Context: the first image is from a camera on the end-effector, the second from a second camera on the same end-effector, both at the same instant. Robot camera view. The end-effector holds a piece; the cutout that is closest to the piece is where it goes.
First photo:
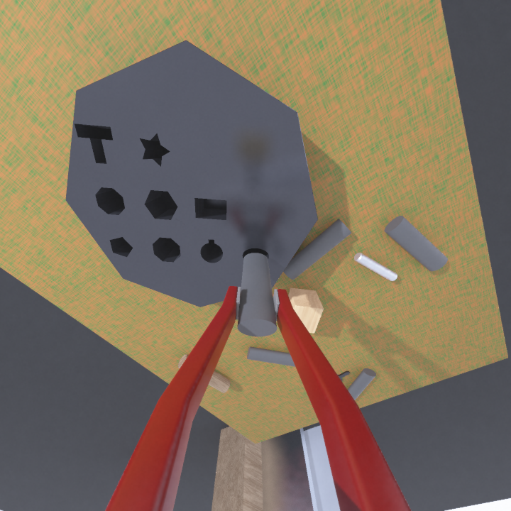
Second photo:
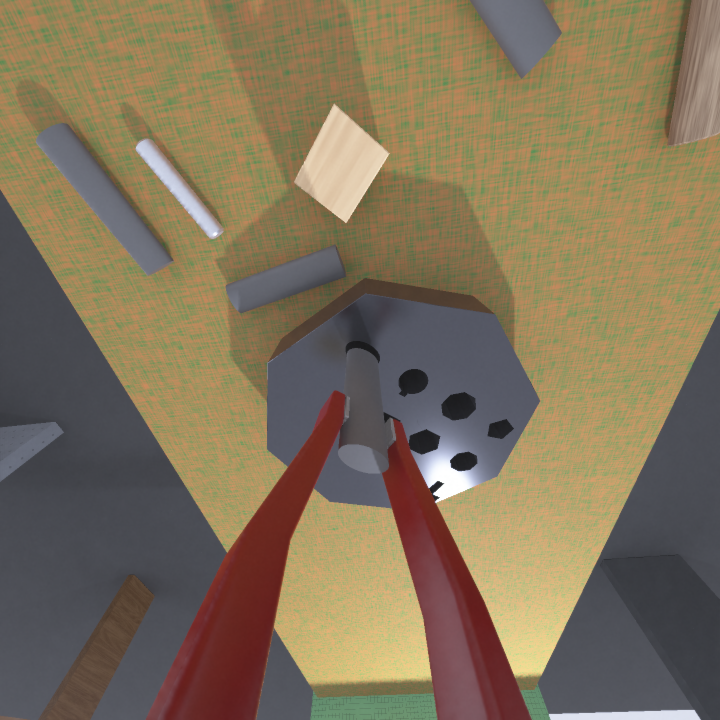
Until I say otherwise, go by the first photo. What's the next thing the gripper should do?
It's lined up and straight, so slide it straight in.
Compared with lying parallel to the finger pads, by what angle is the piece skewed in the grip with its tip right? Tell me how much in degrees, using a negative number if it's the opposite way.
0.0
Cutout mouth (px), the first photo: [255, 256]
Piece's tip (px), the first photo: [255, 259]
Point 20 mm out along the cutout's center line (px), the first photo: [256, 266]
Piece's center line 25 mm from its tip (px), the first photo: [256, 273]
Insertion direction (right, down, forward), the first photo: [-0.01, -0.45, 0.89]
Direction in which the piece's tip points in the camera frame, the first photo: [-0.01, -0.45, 0.89]
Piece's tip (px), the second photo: [362, 359]
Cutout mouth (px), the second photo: [362, 354]
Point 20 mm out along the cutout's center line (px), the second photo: [363, 368]
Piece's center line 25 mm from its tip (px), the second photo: [362, 379]
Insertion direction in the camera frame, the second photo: [0.00, -0.48, 0.88]
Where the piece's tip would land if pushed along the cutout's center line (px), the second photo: [362, 354]
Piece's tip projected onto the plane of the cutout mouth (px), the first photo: [255, 255]
